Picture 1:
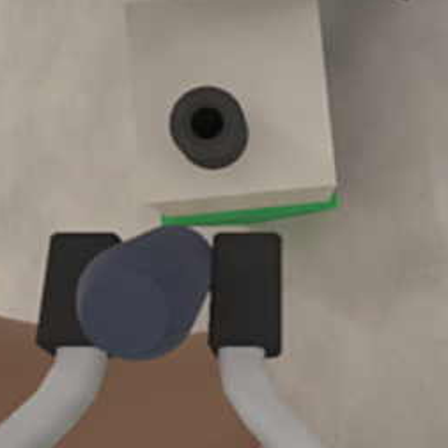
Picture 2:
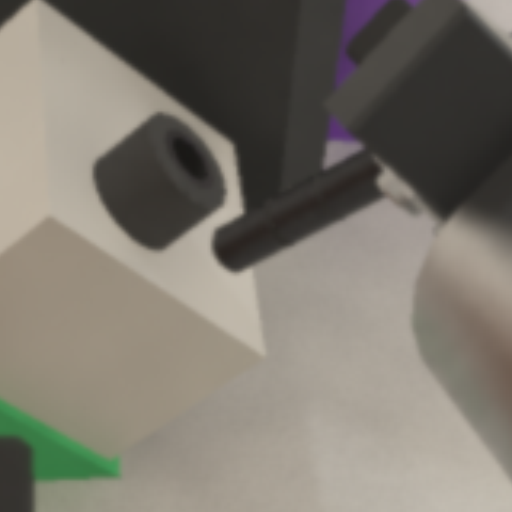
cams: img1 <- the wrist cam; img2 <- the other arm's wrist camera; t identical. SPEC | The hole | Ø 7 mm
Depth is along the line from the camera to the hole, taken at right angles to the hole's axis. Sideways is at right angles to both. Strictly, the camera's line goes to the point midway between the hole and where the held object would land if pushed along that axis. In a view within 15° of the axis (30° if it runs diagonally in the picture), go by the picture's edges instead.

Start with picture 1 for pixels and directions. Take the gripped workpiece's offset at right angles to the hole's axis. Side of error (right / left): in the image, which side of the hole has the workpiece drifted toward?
Left
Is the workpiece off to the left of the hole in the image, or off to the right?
It's off to the left.
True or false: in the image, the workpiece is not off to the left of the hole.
False
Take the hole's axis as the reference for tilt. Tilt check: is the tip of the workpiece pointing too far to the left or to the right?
left
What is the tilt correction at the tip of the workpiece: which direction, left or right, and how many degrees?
Right, 3°
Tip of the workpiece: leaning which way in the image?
Left
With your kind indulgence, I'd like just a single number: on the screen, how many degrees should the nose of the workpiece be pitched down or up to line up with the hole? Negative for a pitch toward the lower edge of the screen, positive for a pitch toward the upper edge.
-8°
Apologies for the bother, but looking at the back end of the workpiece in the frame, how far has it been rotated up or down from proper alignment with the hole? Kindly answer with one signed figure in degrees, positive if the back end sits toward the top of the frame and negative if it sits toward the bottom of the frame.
-8°
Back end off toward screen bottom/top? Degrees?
Toward screen bottom, 8°
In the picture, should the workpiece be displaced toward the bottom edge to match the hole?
No
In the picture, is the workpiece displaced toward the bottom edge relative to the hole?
Yes
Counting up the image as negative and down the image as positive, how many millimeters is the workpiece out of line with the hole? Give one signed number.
+26 mm
